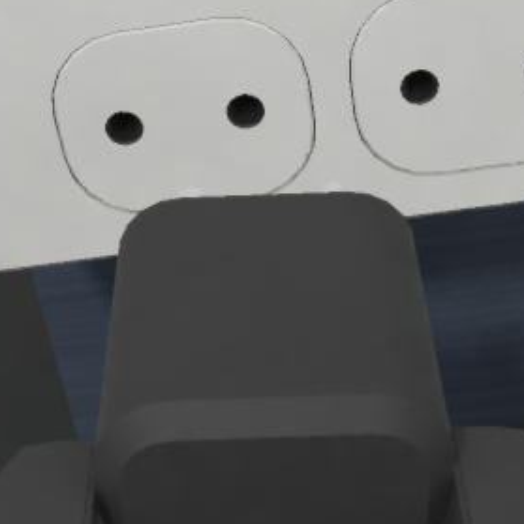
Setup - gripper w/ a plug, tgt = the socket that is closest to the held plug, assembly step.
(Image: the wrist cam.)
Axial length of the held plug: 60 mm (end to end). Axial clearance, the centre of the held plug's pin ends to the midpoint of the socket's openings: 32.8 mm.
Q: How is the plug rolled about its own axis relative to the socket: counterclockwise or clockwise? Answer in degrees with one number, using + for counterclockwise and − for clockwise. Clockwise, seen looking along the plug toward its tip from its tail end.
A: -6
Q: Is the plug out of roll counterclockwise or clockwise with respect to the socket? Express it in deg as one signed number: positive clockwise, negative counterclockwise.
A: 6
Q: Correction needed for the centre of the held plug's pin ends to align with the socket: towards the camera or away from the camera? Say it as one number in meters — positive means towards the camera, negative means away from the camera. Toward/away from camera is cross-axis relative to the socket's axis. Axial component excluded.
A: -0.0058
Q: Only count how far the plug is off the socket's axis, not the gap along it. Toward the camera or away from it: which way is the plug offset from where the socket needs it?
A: Toward
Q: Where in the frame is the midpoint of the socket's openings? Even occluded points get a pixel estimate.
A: (184, 119)
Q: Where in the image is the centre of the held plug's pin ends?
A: (264, 196)
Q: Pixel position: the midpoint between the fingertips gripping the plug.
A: (273, 445)
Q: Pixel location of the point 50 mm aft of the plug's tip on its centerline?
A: (272, 436)
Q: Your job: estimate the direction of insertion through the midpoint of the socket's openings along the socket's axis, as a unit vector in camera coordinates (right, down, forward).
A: [-0.01, -0.57, 0.82]
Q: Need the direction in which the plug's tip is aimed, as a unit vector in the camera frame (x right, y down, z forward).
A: [-0.01, -0.57, 0.82]
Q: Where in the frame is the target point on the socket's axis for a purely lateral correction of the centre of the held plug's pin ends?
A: (178, 232)
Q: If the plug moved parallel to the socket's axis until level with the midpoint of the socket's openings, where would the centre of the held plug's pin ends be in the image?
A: (260, 87)
